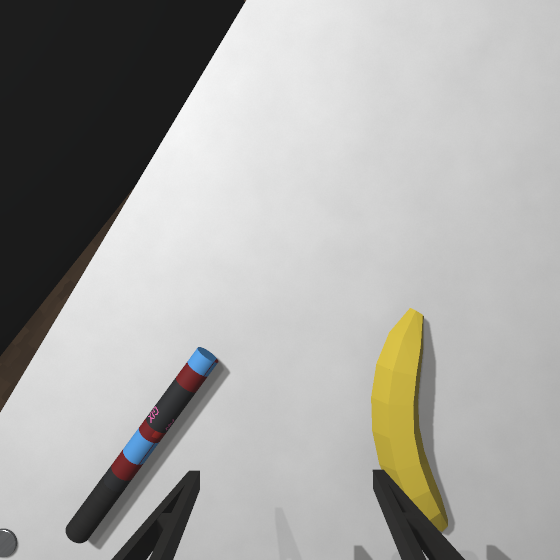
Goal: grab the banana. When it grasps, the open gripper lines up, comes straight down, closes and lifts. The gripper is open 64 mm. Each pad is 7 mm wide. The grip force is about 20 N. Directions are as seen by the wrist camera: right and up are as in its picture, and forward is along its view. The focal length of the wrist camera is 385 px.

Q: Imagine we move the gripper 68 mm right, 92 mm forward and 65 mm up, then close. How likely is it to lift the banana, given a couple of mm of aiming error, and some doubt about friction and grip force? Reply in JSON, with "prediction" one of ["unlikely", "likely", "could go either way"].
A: {"prediction": "unlikely"}
